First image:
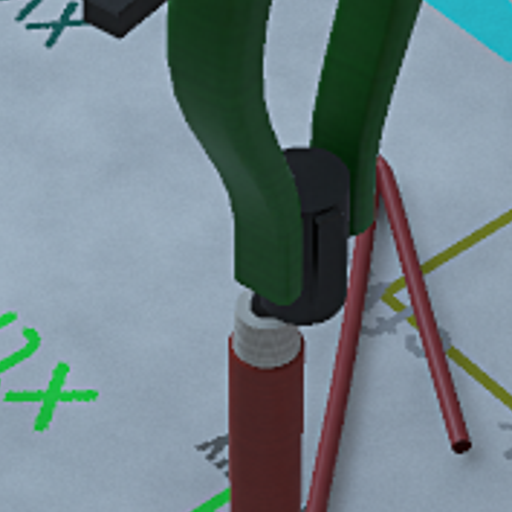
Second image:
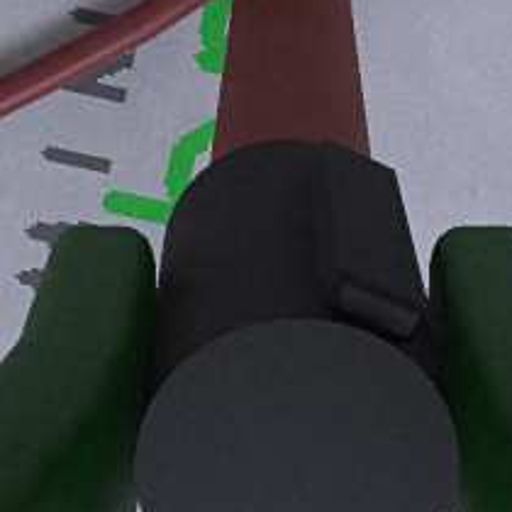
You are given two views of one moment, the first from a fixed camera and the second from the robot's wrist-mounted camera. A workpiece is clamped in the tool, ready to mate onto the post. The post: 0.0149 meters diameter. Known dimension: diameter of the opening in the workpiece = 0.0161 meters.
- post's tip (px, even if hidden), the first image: [266, 281]
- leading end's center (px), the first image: [302, 293]
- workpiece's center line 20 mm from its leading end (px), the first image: [303, 227]
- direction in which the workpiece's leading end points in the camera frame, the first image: [0.02, 0.74, 0.67]
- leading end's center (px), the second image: [285, 255]
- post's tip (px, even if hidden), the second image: [290, 354]
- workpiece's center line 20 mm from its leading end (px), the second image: [291, 366]
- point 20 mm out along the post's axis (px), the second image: [290, 480]
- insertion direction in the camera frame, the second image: [0.00, -0.27, 0.96]
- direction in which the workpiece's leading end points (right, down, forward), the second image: [-0.02, -0.26, 0.97]
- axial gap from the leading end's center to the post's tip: 1.9 mm
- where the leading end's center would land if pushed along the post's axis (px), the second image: [285, 246]
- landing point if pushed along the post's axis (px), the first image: [302, 299]
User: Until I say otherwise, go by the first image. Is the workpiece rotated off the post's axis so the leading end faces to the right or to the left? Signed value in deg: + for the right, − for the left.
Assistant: 0
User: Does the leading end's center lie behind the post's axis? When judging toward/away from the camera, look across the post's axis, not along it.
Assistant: no
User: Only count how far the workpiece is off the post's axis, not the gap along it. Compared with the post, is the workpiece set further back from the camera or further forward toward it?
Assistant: Further forward
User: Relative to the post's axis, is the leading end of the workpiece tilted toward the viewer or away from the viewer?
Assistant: away
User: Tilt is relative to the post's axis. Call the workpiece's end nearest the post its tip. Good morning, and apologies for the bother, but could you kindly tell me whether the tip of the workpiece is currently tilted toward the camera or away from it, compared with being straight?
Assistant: Away
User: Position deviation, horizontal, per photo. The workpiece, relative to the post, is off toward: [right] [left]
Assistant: Right
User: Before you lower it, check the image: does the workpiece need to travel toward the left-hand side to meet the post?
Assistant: Yes
